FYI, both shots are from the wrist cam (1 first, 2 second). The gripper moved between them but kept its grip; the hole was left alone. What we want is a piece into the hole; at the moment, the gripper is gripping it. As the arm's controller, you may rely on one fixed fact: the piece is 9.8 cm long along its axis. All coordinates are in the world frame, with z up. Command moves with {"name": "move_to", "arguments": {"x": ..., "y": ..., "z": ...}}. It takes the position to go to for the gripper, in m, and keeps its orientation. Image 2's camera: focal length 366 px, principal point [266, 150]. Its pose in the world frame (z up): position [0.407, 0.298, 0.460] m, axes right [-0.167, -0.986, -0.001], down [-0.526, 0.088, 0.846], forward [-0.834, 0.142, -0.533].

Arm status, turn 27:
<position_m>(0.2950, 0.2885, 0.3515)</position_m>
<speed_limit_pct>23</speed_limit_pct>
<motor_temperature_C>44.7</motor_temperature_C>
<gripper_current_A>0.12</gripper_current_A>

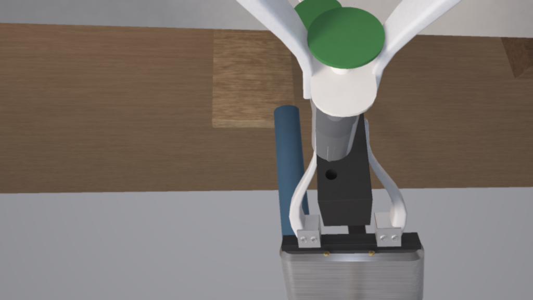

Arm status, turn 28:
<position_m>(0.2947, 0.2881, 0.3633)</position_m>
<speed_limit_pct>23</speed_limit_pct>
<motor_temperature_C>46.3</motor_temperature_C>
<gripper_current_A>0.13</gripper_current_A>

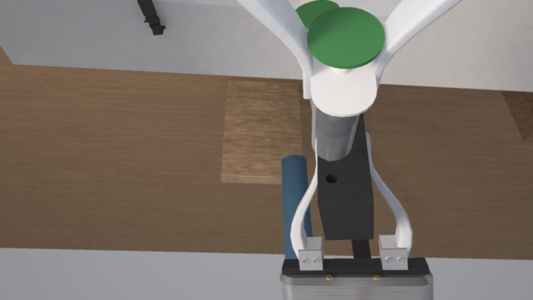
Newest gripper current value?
0.13 A
